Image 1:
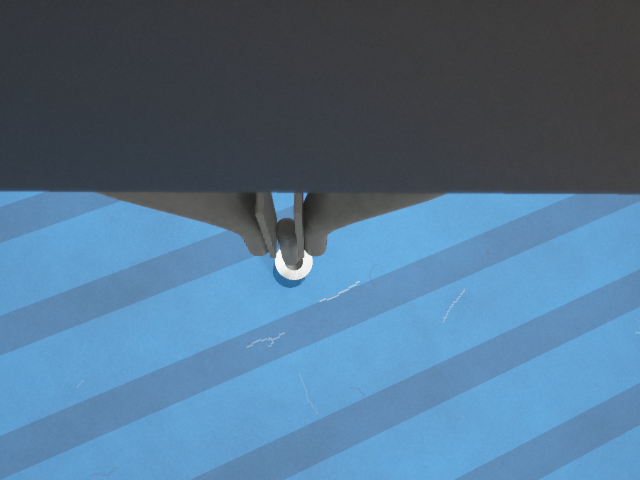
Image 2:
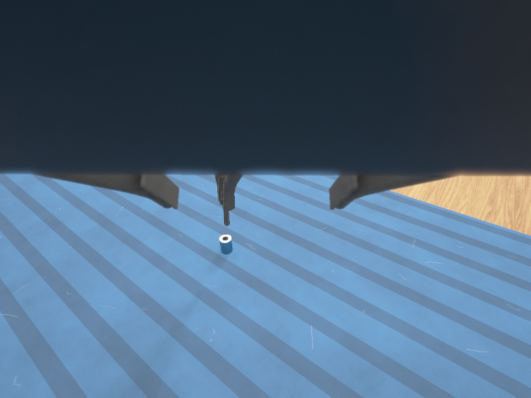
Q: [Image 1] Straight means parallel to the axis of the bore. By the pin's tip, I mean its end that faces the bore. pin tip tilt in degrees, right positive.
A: 6

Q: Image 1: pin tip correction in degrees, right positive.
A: -6

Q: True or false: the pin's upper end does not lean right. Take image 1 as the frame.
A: true

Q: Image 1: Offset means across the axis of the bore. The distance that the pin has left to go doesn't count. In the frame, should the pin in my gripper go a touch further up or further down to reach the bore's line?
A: up

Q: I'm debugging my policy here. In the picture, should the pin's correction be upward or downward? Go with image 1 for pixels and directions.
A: Upward

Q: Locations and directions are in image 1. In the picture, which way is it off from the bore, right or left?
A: left

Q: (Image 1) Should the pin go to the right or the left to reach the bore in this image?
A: The right
